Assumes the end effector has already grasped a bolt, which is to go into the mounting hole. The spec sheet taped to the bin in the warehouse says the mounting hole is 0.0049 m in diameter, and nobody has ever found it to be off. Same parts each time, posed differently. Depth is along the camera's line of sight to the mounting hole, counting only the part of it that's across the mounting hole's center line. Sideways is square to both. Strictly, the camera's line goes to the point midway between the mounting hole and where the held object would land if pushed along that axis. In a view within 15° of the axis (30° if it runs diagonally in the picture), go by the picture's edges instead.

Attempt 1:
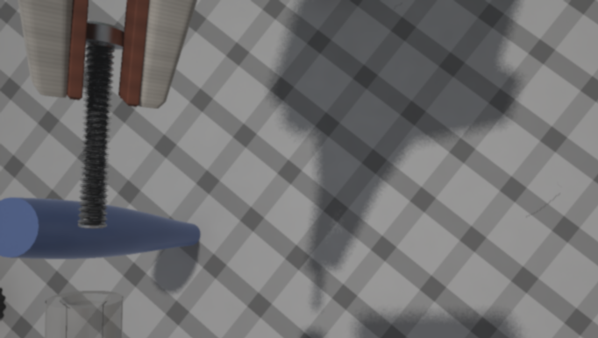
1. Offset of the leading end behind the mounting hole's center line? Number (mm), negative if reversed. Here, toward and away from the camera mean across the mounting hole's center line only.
+1.0
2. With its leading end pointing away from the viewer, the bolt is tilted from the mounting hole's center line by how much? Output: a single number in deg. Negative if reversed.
+1
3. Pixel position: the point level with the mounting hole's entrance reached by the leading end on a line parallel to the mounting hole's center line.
(90, 297)

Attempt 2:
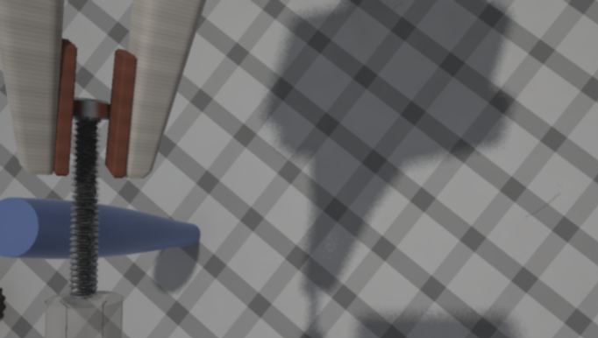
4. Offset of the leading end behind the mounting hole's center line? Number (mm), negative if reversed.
+1.5
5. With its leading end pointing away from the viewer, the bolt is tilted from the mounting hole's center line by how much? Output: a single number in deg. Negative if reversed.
0
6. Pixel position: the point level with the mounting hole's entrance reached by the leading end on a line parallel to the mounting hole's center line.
(83, 296)

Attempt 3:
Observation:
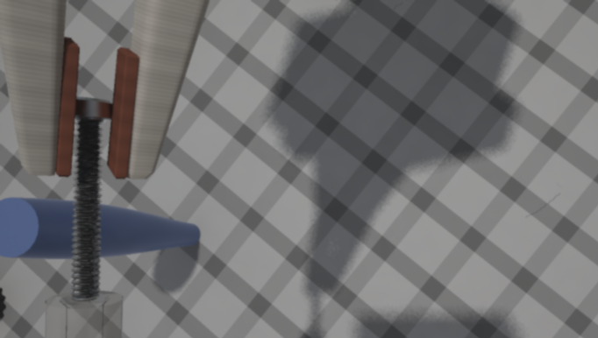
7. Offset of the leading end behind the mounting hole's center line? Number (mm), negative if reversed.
0.0
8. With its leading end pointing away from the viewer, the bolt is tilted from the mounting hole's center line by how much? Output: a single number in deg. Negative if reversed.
0
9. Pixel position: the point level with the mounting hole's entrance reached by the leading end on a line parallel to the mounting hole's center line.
(85, 299)

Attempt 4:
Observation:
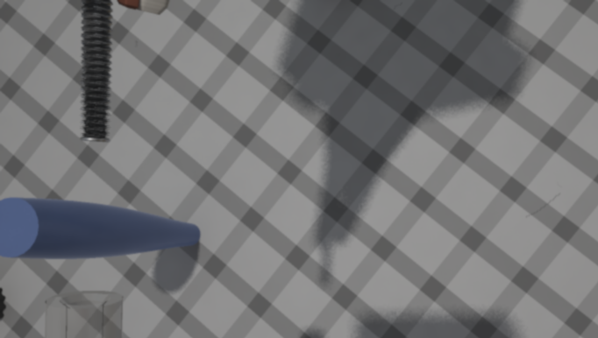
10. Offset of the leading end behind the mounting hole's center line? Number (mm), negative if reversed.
-4.0
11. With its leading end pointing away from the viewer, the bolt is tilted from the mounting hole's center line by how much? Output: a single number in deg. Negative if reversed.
0
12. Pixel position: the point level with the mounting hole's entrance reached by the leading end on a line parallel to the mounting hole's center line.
(91, 305)

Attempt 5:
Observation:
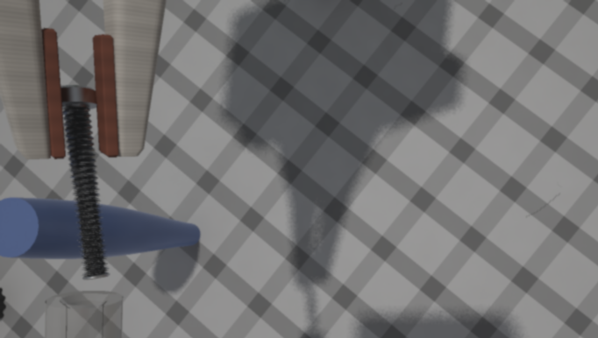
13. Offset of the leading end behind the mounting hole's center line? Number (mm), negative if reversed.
+2.9
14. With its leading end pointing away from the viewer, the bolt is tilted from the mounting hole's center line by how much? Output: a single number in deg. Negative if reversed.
-9
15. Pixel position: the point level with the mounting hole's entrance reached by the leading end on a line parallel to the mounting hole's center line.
(96, 293)

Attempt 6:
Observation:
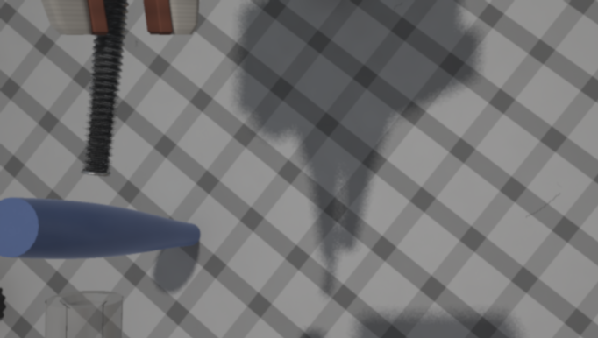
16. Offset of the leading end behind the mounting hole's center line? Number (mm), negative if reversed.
-5.8
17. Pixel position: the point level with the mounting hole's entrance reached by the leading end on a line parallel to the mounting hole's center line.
(93, 309)

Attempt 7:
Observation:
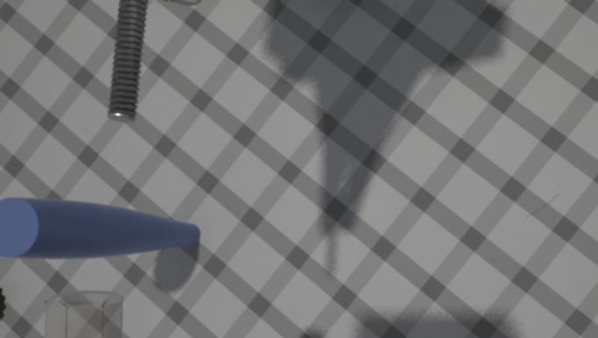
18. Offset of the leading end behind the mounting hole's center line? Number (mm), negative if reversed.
-2.9
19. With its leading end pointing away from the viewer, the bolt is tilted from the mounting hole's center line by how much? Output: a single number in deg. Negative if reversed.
-9
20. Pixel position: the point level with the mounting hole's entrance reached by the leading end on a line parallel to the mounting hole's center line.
(116, 302)

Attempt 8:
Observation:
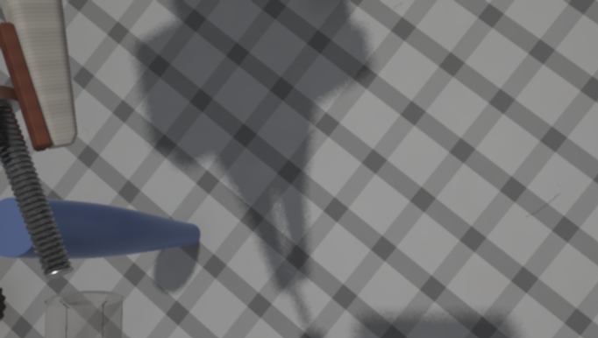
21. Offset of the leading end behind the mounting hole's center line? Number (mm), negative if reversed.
-0.3
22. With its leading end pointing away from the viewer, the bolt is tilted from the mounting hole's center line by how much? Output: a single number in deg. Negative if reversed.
-23
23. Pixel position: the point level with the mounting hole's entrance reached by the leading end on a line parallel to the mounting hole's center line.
(59, 301)
